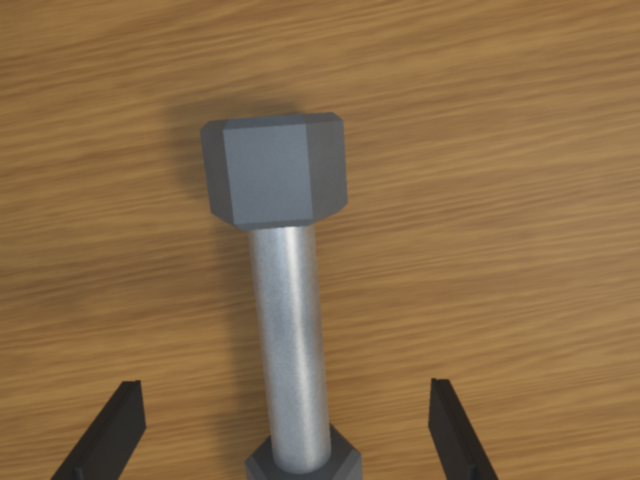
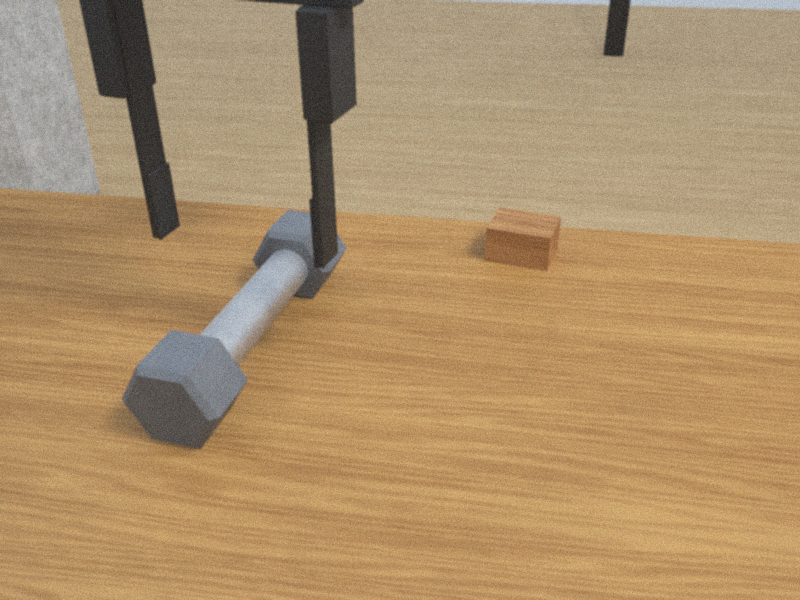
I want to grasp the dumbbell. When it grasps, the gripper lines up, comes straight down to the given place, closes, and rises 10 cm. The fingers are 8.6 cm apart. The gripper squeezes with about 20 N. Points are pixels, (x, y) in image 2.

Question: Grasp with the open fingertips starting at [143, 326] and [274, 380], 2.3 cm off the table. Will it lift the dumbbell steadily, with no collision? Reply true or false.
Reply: false
